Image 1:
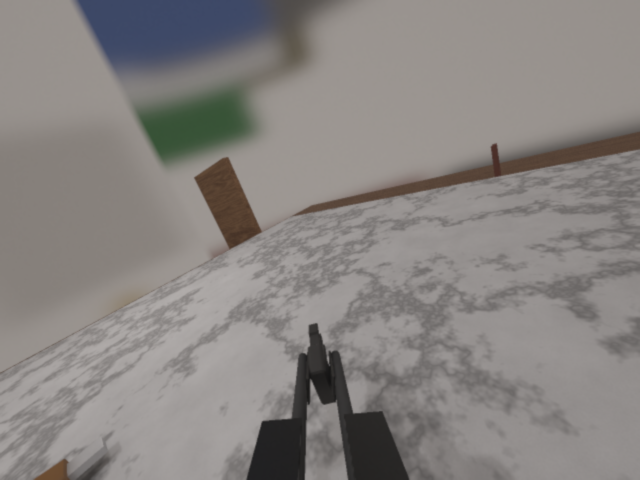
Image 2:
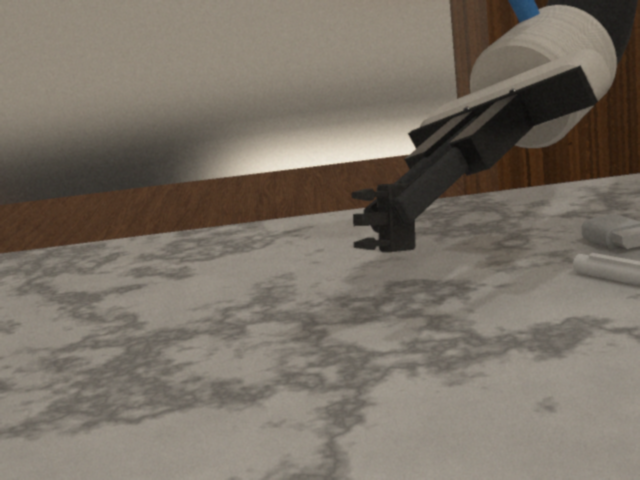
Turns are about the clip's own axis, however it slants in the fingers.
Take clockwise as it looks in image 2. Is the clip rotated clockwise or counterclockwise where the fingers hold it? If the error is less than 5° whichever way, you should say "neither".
clockwise

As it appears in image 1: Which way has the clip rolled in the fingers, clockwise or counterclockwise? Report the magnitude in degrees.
11.3° counterclockwise
